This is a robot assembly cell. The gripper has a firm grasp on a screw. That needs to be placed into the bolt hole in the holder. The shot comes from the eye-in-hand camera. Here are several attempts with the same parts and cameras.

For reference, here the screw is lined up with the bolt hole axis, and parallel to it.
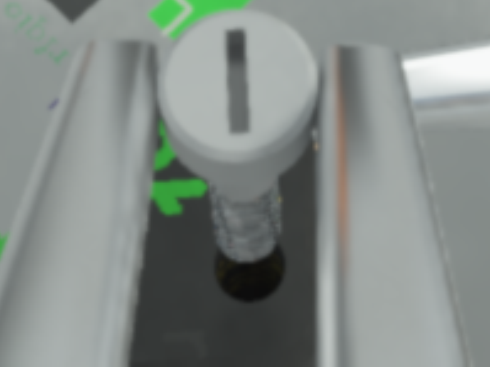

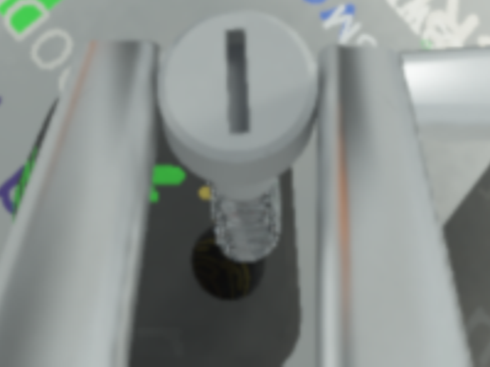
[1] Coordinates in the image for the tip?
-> (247, 230)
